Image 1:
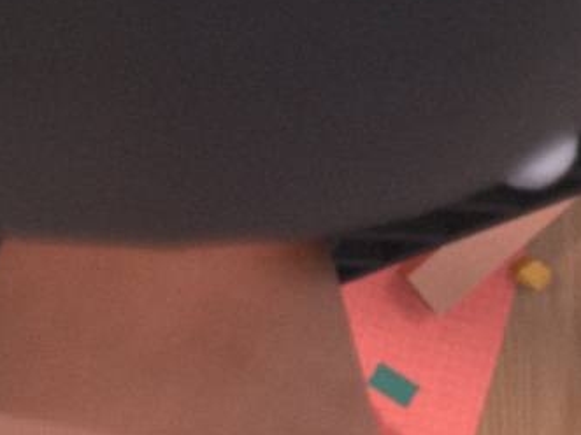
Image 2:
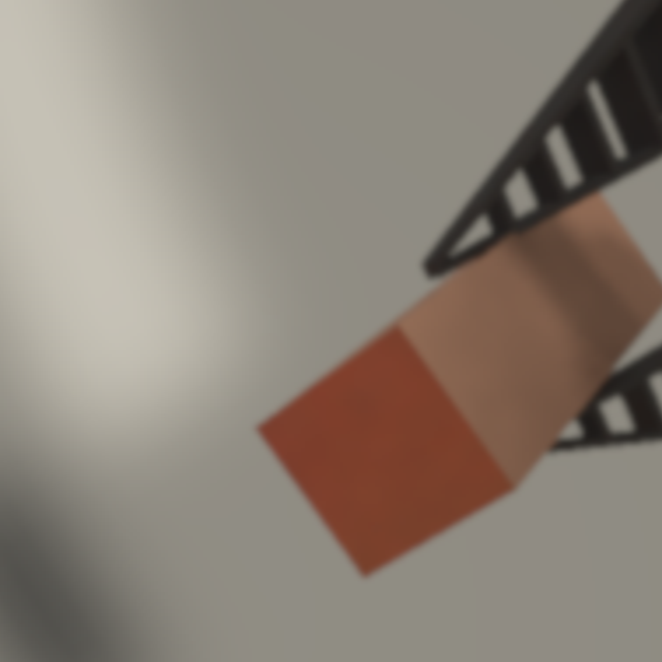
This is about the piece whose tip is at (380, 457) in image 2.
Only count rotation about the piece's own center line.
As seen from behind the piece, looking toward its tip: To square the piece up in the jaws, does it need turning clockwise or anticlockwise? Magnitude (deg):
anticlockwise, 12 degrees
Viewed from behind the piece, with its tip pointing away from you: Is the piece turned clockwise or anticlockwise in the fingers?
clockwise
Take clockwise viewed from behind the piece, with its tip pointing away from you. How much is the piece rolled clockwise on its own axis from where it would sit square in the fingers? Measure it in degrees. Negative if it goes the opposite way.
12
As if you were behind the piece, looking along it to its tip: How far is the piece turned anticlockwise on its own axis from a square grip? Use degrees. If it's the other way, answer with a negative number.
-12
